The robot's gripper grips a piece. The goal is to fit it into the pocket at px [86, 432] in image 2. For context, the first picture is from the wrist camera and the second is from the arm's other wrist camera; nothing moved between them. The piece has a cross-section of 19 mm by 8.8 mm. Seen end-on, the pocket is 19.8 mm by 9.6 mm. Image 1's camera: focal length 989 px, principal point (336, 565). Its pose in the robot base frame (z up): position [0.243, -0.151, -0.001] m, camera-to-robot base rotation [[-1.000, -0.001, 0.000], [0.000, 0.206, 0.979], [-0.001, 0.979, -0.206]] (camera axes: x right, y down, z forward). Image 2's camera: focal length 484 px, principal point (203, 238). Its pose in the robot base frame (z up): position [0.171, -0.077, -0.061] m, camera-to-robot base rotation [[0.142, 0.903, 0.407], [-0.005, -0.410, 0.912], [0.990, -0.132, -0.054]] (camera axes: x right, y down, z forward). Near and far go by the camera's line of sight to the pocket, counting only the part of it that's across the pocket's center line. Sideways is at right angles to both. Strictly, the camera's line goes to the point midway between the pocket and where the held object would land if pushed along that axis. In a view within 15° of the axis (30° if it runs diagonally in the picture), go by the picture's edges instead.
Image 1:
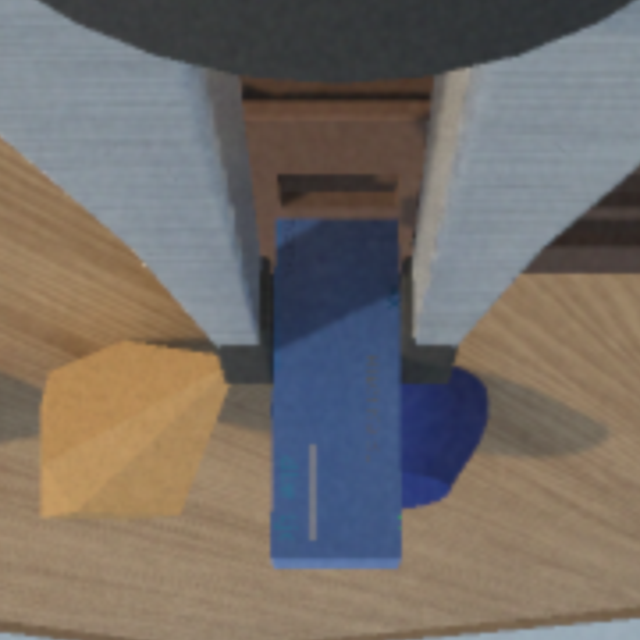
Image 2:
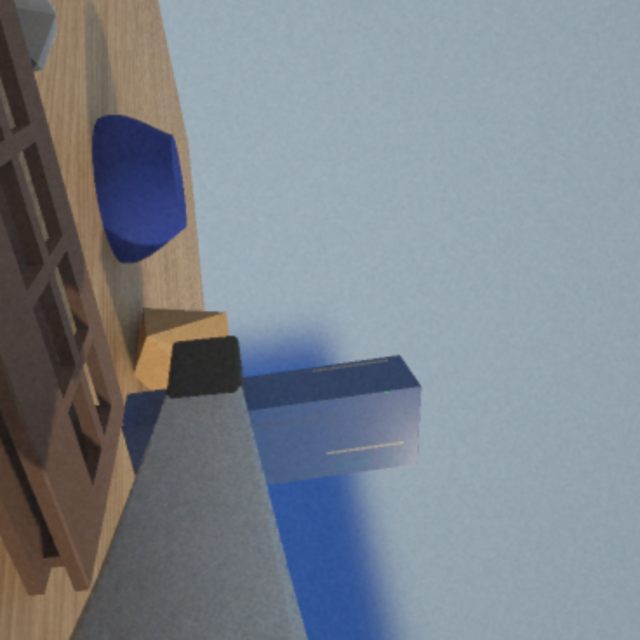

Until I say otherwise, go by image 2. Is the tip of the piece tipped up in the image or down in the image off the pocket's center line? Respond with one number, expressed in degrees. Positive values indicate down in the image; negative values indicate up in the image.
1.6
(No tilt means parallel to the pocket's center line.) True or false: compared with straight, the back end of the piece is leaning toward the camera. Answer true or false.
false
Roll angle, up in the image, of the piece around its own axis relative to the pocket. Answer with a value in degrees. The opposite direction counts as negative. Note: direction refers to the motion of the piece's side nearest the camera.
0.0
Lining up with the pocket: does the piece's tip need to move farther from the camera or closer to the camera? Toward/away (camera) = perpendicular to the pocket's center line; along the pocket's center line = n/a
farther
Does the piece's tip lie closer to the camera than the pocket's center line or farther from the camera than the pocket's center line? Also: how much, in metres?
0.0034 m closer
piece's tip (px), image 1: (337, 232)
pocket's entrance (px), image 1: (338, 191)
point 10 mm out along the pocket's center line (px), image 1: (338, 246)
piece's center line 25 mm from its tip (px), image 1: (336, 383)
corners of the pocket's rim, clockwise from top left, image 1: (277, 174), (400, 174), (396, 208), (280, 207)
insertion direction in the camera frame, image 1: [0.00, -0.98, 0.21]
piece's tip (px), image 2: (134, 448)
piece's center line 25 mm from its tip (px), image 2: (262, 429)
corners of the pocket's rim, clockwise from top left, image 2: (79, 378), (101, 448), (93, 486), (68, 412)
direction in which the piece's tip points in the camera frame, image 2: [-0.99, 0.15, 0.02]
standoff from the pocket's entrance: 0.0105 m
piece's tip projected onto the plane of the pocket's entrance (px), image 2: (81, 454)
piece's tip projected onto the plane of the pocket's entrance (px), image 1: (337, 173)
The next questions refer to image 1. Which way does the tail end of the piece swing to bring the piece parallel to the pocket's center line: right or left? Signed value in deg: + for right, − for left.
0.1
